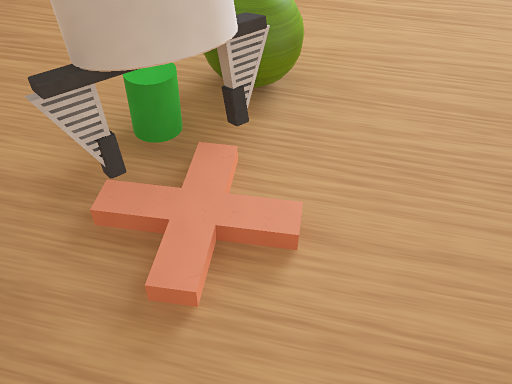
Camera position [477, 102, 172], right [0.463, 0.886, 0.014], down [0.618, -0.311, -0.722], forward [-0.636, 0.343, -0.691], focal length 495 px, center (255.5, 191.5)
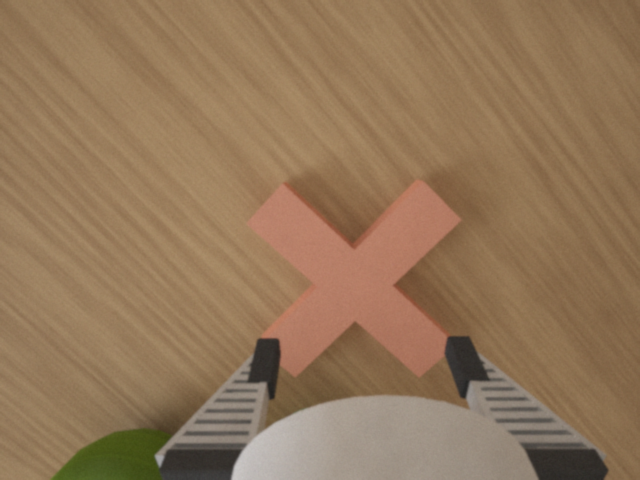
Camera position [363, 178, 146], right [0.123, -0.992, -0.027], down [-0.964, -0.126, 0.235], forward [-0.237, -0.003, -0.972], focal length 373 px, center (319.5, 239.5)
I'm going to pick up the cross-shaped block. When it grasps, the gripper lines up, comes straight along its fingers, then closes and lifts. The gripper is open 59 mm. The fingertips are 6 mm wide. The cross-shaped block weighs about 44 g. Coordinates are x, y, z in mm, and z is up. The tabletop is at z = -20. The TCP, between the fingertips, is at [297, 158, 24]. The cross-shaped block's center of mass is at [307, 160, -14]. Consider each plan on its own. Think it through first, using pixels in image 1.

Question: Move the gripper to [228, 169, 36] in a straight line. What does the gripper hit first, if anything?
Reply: Path of the gripper's tip: [180, 145] to [151, 54]
Height above the table: 44 mm to 56 mm
Nothing is in the way.
Answer: Nothing

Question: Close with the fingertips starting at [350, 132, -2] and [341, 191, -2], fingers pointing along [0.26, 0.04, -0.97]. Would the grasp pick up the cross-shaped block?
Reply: Open fingertips: [176, 280] and [283, 221]
Their height above the table: 18 mm
Way in: clear.
Between the pads: nothing. They close 6 mm short of it.
Answer: No.

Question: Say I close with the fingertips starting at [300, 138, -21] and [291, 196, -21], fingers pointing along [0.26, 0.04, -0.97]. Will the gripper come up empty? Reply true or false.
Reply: Open fingertips: [155, 227] and [247, 183]
Their height above the table: -1 mm
Way in: a finger hits the cross-shaped block at [143, 204].
Answer: true

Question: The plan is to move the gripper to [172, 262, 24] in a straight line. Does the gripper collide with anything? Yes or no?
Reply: Path of the gripper's tip: [180, 145] to [254, 7]
Height above the table: 44 mm to 44 mm
After 77 mm, a finger hits the ball at [269, 40].
Answer: Yes

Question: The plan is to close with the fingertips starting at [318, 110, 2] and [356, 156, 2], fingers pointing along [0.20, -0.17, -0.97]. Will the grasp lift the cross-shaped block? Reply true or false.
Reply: Open fingertips: [103, 241] and [231, 264]
Their height above the table: 22 mm
Way in: clear.
Between the pads: nothing. They close 10 mm short of it.
Answer: false
